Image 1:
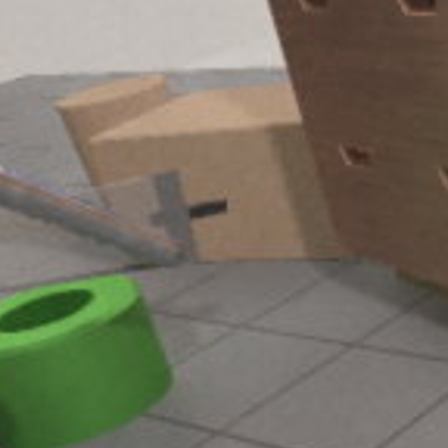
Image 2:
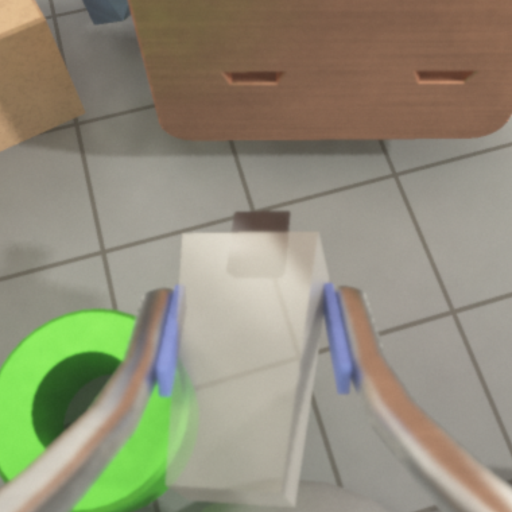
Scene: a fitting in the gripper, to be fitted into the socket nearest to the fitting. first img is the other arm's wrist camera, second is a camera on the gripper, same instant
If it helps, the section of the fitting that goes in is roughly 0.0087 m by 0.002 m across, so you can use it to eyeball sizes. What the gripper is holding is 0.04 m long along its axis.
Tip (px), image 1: (221, 206)
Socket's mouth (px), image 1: (356, 158)
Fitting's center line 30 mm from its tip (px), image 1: (20, 248)
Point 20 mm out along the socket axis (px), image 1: (251, 197)
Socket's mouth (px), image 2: (253, 78)
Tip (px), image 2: (263, 214)
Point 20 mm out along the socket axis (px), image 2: (254, 183)
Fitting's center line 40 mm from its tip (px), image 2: (232, 493)
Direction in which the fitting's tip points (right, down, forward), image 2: [0.09, -0.85, 0.52]
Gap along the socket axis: 25.8 mm
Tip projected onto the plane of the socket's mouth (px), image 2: (261, 75)
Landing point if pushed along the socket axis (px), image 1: (358, 154)
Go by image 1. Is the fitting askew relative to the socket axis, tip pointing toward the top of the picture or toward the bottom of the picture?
Down
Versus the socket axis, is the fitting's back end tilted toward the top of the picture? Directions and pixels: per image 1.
Yes
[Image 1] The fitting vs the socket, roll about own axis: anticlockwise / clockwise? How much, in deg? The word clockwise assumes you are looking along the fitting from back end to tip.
Anticlockwise, 11.3°
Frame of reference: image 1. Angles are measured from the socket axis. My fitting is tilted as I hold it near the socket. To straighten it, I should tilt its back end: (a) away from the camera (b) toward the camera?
b
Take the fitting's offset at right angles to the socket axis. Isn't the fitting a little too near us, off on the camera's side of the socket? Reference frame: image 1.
Yes
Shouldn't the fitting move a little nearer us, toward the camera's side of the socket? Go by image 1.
No
